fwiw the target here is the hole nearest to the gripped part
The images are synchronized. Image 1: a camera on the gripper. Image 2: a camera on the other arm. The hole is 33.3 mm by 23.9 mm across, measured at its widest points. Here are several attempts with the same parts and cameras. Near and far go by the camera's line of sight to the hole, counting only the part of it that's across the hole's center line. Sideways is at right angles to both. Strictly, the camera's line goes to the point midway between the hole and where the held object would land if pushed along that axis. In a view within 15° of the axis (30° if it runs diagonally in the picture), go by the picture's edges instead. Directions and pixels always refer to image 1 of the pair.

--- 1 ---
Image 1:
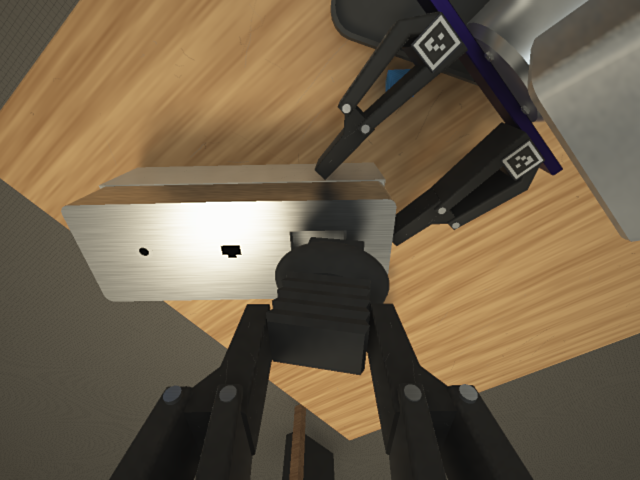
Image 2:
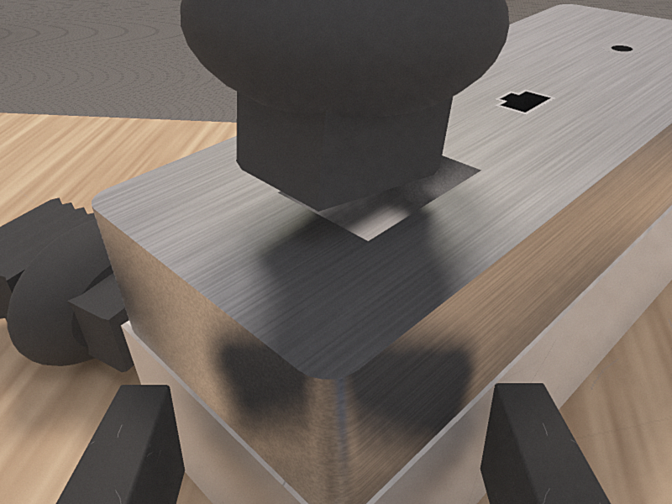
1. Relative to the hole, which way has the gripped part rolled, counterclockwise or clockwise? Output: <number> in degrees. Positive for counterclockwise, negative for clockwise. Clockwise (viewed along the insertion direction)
-1
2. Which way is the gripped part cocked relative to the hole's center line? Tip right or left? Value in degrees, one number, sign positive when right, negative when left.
10
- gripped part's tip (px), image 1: [337, 254]

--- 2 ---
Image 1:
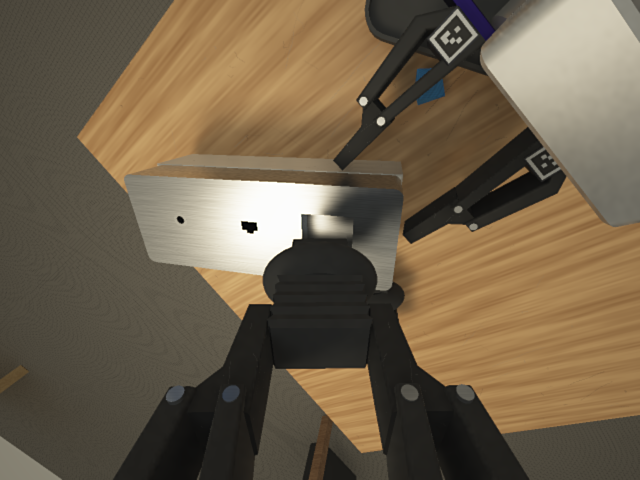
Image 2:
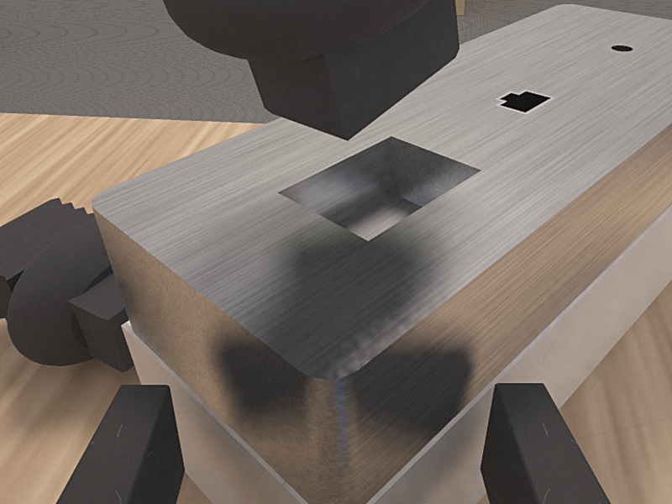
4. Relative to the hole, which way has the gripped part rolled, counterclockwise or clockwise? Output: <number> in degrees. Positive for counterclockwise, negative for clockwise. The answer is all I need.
0
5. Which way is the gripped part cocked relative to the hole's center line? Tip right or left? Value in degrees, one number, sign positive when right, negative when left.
-13
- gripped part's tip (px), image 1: [319, 253]

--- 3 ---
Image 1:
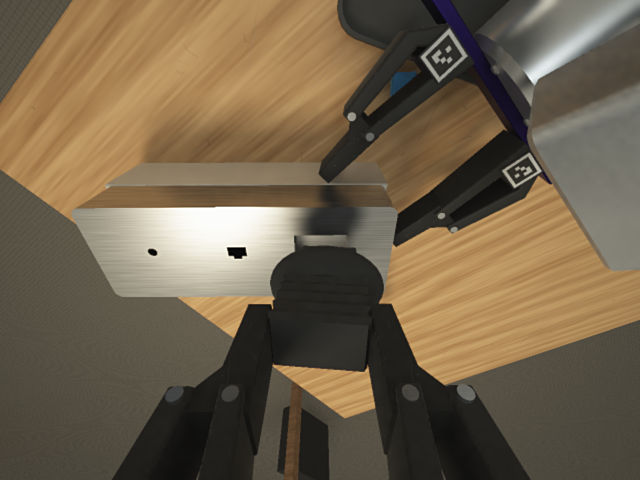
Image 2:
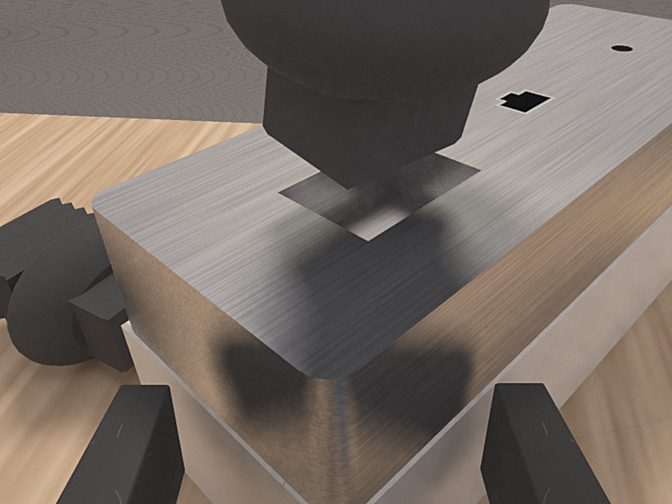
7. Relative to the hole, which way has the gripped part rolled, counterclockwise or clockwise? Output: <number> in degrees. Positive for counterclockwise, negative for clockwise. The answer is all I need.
0
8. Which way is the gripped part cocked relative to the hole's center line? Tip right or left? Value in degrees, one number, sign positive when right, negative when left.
5
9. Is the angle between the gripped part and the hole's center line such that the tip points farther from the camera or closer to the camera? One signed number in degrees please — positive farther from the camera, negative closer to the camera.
10
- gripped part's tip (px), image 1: [329, 262]

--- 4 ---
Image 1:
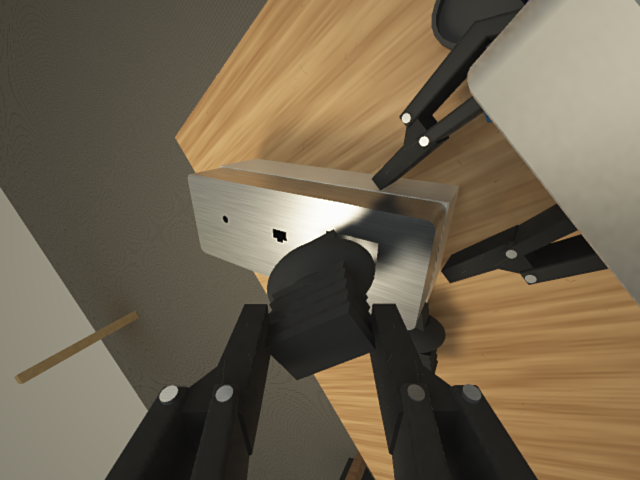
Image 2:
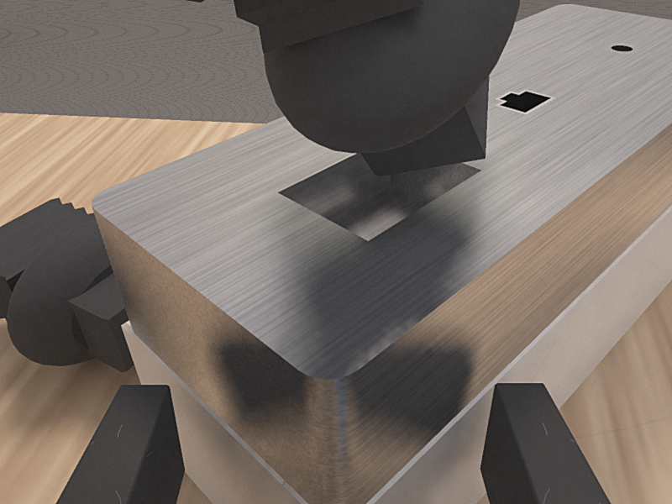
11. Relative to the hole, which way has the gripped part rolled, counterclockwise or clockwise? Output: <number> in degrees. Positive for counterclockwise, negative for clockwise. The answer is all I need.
30
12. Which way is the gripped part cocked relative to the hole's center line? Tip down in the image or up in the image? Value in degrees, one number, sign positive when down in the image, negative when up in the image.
-26
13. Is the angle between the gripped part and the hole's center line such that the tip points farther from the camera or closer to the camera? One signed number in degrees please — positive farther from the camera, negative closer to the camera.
18
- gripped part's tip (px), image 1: [319, 253]
